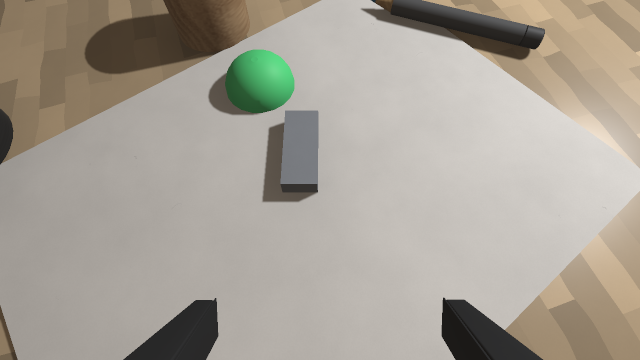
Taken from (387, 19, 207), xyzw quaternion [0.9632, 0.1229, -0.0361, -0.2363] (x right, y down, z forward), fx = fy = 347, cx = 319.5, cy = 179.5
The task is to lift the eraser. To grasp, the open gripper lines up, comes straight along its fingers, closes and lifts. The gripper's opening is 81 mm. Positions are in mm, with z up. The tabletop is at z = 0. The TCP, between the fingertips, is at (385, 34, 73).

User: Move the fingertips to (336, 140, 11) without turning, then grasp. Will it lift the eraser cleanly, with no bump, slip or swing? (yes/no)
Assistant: yes

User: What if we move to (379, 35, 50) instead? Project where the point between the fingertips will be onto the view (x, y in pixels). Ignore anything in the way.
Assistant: (314, 317)
